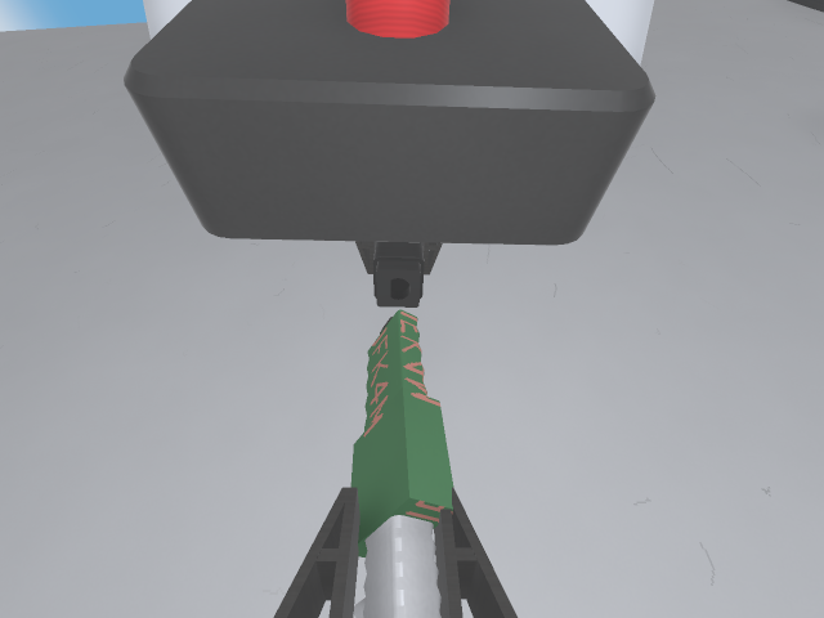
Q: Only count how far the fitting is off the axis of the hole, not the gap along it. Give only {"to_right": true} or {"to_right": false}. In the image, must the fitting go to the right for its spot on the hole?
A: {"to_right": true}

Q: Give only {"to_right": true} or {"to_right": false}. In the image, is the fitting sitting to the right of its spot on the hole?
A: {"to_right": false}

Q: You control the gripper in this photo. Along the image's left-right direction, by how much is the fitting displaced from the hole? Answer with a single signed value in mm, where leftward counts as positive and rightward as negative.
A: +1.8 mm

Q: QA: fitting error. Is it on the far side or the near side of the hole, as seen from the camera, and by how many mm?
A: Near side, 1.3 mm

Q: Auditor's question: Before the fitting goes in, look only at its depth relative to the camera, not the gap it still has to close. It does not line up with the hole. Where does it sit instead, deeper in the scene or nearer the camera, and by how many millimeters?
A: Nearer the camera, 1.3 mm

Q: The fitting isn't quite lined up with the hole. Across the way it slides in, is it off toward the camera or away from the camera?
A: toward

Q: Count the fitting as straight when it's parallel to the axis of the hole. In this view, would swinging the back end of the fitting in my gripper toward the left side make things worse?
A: No

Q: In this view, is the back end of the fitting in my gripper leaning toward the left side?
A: No

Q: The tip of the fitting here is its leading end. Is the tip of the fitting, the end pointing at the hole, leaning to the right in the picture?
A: No

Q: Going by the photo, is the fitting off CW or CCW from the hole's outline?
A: It's off 30.6° CW.

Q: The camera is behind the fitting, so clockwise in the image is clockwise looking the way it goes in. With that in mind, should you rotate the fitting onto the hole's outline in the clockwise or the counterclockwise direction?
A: Rotate it in the counterclockwise direction.

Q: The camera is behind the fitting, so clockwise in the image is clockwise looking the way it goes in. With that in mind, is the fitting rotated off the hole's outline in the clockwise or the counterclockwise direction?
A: It's rotated off in the clockwise direction.
